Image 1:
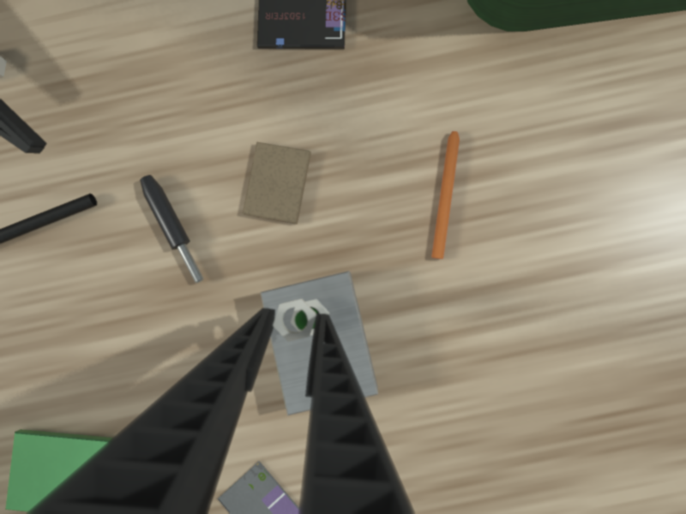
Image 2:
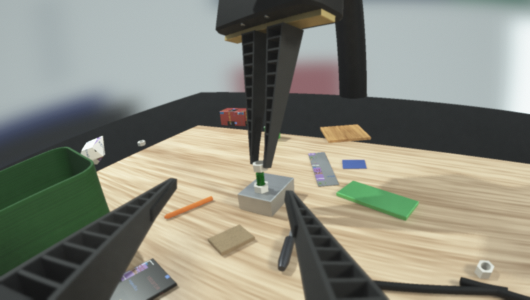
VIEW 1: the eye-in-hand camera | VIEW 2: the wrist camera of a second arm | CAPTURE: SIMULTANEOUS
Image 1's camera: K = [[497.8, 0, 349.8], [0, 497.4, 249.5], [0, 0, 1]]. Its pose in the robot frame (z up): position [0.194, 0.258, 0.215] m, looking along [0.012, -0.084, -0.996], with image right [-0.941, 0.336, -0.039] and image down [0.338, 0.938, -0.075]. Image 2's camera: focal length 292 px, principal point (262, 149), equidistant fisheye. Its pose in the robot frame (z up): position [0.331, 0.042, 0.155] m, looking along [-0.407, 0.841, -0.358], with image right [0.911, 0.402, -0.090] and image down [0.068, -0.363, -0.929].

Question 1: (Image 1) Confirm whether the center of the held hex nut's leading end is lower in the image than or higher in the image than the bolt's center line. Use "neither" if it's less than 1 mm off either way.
neither

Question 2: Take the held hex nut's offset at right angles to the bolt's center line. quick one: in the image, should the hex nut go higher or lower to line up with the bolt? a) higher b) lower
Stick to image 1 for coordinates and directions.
b

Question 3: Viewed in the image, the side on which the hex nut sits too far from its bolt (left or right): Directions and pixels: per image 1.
Left

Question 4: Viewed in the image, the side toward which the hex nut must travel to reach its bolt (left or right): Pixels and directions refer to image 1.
Right

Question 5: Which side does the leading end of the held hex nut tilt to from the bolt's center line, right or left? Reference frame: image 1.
left

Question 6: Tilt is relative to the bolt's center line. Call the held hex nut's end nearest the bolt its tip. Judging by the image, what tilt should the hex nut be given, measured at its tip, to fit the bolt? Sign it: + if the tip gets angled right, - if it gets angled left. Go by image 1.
5°
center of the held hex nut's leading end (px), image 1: (295, 319)
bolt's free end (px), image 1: (305, 320)
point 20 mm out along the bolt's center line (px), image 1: (297, 324)
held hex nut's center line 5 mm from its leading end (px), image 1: (294, 320)
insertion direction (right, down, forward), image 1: [0.04, 0.07, 1.00]
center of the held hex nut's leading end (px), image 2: (261, 169)
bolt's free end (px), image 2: (259, 172)
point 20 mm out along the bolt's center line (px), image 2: (257, 153)
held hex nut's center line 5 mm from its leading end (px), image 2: (260, 164)
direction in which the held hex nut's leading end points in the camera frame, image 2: [0.15, 0.94, 0.29]
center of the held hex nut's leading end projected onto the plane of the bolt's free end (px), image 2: (261, 173)
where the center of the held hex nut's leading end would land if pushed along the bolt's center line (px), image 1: (297, 318)
